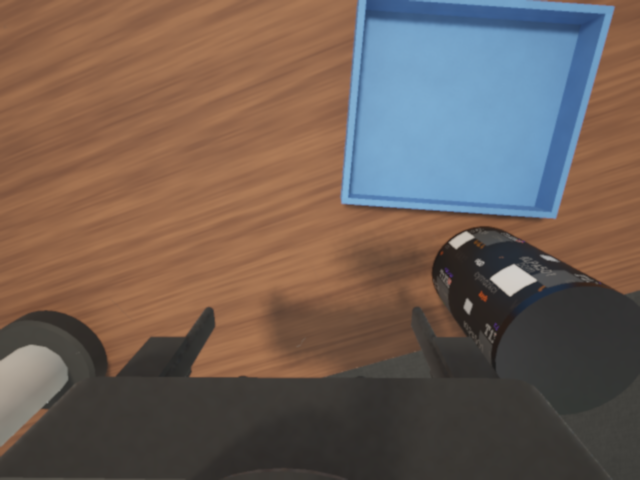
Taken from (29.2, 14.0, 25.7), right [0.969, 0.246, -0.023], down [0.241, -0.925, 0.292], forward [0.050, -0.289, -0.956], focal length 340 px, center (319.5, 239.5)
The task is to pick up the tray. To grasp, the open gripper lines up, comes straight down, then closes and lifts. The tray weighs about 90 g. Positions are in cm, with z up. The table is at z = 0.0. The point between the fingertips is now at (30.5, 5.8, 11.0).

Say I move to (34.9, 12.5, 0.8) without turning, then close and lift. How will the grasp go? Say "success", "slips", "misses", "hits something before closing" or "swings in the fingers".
success

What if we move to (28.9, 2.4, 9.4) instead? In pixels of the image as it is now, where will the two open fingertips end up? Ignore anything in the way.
(185, 346) and (356, 347)

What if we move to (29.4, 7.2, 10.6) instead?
(200, 282) and (396, 281)

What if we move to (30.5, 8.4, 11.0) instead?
(224, 268) and (429, 267)

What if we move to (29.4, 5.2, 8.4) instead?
(207, 297) and (376, 297)
